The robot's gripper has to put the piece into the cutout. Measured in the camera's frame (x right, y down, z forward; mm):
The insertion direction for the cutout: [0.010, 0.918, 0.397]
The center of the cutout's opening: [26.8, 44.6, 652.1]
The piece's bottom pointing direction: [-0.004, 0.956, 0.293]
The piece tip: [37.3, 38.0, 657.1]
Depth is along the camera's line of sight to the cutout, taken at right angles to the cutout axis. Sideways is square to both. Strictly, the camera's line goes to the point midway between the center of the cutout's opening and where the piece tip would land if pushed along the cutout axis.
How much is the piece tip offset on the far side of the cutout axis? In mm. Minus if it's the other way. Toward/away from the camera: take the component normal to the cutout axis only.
7.7

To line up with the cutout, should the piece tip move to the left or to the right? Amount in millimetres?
10.2 mm left

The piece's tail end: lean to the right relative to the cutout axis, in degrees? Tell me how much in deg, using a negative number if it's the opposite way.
0.5

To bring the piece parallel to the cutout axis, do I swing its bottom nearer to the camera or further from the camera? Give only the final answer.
Further
